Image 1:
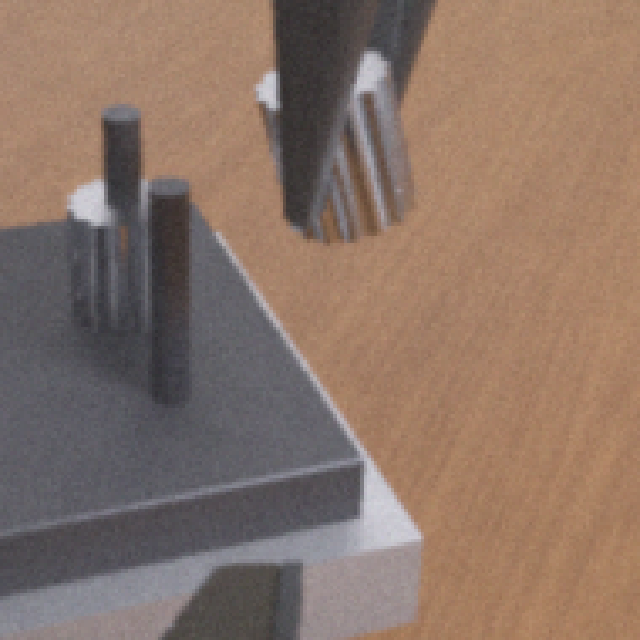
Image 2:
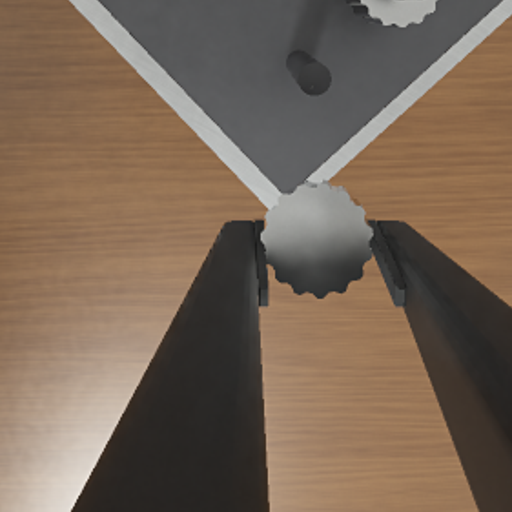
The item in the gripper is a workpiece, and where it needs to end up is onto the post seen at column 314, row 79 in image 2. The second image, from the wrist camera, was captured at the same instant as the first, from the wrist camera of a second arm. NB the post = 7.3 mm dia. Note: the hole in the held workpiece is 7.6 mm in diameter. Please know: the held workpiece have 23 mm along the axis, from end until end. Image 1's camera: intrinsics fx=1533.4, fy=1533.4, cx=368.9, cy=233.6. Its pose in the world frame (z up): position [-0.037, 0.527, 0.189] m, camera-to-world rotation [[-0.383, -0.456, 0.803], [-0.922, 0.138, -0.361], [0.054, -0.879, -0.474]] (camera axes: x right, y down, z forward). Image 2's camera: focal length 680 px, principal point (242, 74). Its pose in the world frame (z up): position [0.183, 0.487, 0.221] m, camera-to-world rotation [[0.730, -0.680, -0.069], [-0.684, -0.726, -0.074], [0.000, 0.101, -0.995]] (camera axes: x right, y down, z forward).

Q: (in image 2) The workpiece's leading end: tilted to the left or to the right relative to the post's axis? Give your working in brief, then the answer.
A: Leading end at (318, 227)
20 mm back along its center line: (316, 238)
If it were straight, that would be at (330, 261)
The difference has a component of 13.7 px to the left
At about 5.27 px/mm, that's 13.7 / 5.27 = 2.6 mm
Its tail end leans asin(2.6 / 20) = 7° that way, so its leading end points to the right
Answer: Right

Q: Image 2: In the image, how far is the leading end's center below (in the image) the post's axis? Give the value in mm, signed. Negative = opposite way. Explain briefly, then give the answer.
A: Leading end at (318, 227), post at (314, 79)
Gap along the axis ≈ 2.8 mm
Pushed straight on, it lands at (317, 223)
Its miss has a component of 144.2 px toward the bottom of the picture
Scale that way ≈ 4.46 px/mm
Offset = 144.2 / 4.46 = 32.3 mm
Answer: 32.3

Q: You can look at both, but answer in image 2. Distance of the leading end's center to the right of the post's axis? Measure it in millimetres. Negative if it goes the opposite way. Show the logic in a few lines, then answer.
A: Leading end at (318, 227), post at (314, 79)
Gap along the axis ≈ 2.8 mm
Pushed straight on, it lands at (317, 223)
Its miss has a component of 4.4 px to the right
Scale that way ≈ 4.54 px/mm
Offset = 4.4 / 4.54 = 1.0 mm
Answer: 1.0

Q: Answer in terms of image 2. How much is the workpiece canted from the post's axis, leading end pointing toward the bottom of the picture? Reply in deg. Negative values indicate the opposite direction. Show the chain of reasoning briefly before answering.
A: Leading end at (318, 227)
20 mm back along its center line: (316, 238)
If it were straight, that would be at (330, 261)
The difference has a component of 22.4 px toward the top of the picture
At about 5.11 px/mm, that's 22.4 / 5.11 = 4.4 mm
Its tail end leans asin(4.4 / 20) = 13° that way, so its leading end points toward the bottom of the picture
Answer: 13
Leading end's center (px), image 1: (352, 208)
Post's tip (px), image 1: (168, 185)
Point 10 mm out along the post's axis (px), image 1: (168, 130)
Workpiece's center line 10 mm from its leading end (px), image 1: (339, 154)
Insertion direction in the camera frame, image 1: [-0.05, 0.88, 0.47]
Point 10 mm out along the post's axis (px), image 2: (319, 84)
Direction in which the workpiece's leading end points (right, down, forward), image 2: [0.13, 0.12, 0.98]
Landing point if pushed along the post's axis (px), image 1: (352, 224)
